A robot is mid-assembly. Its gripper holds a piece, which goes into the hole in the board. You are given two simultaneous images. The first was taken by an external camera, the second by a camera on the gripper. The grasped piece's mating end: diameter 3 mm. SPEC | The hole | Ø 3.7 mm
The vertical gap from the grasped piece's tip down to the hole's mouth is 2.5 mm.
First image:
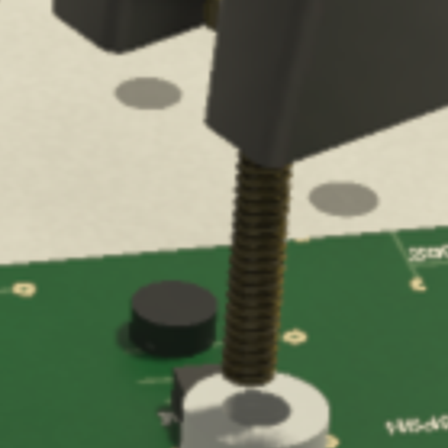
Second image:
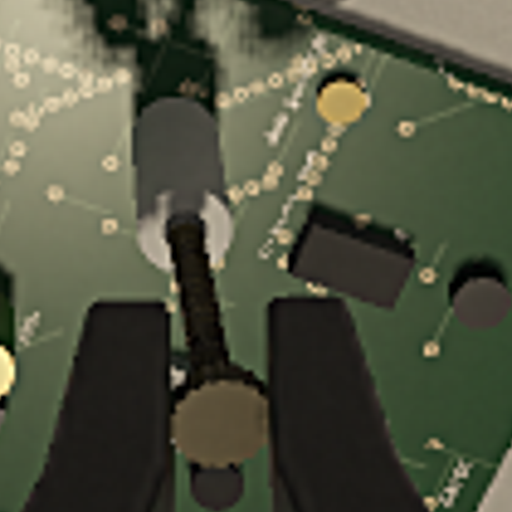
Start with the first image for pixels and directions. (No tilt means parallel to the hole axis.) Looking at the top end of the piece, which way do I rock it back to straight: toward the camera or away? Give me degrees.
Toward the camera, 3°
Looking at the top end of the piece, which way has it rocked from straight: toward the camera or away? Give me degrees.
Away from the camera, 3°
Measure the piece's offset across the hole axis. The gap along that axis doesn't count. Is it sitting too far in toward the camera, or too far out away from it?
Too far in toward the camera
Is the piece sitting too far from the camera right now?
No
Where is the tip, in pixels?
(247, 375)
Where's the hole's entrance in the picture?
(256, 408)
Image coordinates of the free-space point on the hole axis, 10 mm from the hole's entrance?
(270, 251)
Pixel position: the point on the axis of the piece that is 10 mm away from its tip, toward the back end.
(261, 211)
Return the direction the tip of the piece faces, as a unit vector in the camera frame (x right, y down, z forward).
[0.07, 0.86, 0.51]
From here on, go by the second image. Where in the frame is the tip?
(186, 238)
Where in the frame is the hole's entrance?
(185, 231)
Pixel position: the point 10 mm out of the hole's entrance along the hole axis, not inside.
(193, 300)
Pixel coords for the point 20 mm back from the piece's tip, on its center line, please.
(216, 397)
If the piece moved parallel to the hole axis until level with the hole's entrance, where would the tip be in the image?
(184, 221)
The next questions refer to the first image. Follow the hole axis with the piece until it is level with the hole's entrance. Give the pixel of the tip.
(244, 414)
